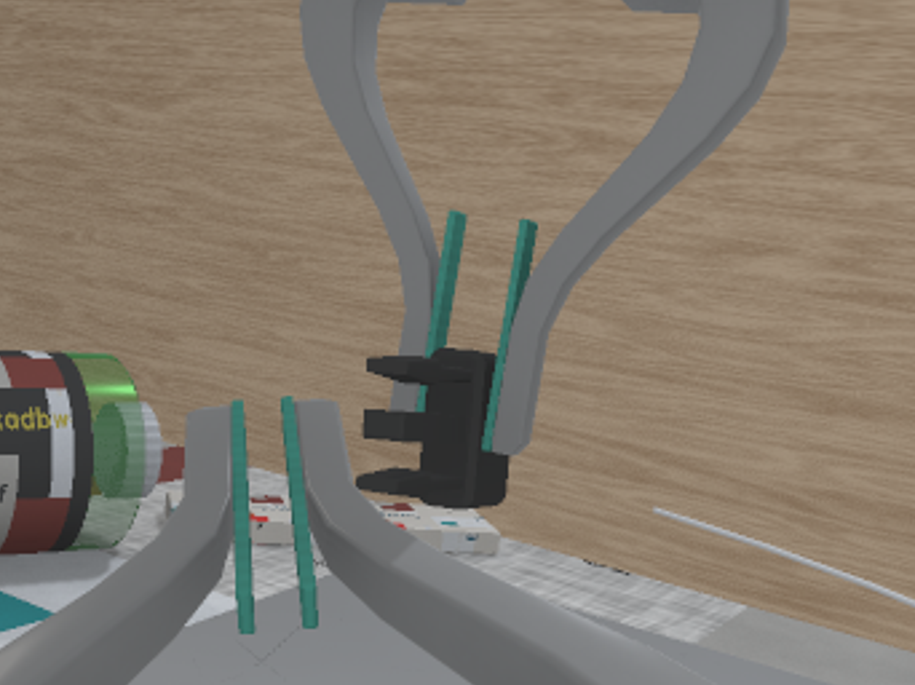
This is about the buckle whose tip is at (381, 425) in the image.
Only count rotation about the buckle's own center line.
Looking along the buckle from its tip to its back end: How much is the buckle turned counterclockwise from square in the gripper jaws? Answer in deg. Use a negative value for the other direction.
+6
